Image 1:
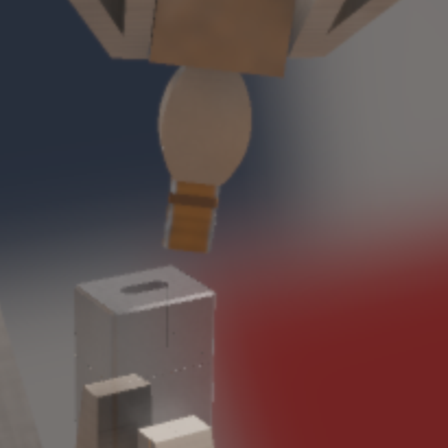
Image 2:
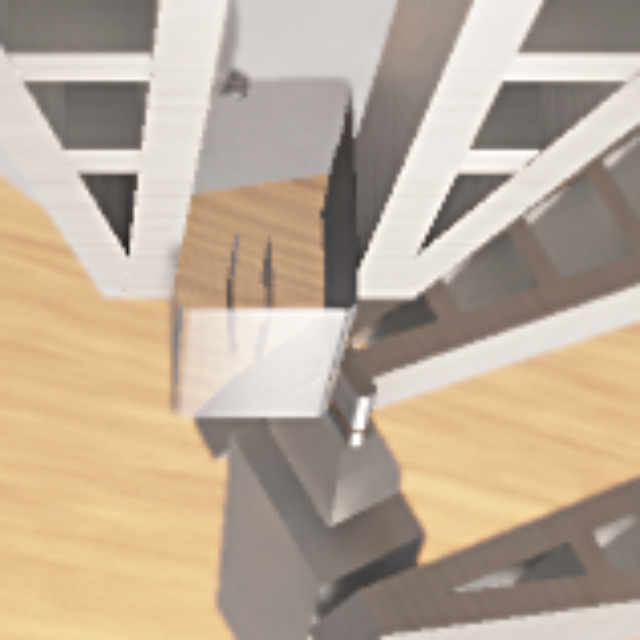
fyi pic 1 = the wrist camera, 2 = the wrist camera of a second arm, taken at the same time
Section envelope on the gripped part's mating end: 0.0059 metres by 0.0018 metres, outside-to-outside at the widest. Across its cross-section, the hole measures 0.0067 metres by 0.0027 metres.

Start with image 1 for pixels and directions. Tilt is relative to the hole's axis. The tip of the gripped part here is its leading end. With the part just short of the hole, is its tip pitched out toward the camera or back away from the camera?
Out toward the camera

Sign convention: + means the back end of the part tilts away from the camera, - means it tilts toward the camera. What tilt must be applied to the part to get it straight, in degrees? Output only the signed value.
-4

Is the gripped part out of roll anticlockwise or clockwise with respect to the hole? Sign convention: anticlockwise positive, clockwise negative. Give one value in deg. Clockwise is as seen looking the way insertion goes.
-27

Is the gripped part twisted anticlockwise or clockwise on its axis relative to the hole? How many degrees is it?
Clockwise, 27°

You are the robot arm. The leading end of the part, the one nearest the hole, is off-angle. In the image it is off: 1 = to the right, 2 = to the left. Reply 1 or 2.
2

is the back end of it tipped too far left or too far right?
right

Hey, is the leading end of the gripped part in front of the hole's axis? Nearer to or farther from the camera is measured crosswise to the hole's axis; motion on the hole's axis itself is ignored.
Yes
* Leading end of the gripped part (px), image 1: [186, 249]
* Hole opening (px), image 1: [144, 287]
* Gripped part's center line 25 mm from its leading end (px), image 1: [215, 43]
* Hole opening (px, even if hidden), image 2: [246, 316]
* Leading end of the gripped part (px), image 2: [350, 364]
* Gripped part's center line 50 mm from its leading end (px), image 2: [306, 594]
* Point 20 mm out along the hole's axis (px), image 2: [233, 397]
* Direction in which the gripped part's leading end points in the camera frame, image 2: [-0.04, -0.36, -0.93]
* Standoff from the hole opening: 0.8 cm
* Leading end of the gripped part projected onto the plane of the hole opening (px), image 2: [360, 332]
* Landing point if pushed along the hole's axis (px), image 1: [185, 307]
